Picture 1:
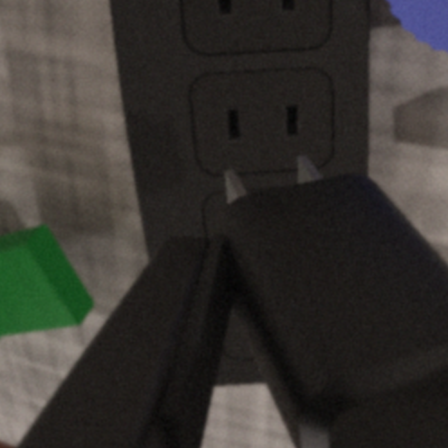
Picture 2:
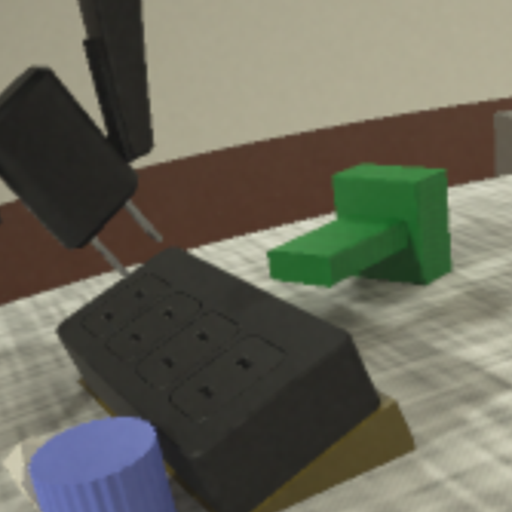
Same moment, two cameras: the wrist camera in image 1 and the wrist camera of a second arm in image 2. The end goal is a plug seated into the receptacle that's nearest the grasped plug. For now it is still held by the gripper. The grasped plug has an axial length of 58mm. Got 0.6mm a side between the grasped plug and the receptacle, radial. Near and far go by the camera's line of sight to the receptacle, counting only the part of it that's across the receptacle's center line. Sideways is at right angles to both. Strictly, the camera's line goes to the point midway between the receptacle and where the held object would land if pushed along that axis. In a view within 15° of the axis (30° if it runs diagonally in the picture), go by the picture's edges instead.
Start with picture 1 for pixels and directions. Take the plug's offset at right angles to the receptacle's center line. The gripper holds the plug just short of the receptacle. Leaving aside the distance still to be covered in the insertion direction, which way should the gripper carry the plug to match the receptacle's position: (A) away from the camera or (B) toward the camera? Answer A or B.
A
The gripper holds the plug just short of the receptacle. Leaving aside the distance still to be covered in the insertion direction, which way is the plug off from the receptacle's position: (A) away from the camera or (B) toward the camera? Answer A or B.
B
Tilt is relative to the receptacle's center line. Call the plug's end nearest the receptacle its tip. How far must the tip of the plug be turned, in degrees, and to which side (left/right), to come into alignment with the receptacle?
14 degrees, right
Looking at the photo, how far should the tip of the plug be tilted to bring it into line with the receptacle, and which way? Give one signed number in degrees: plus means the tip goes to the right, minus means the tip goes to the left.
14°
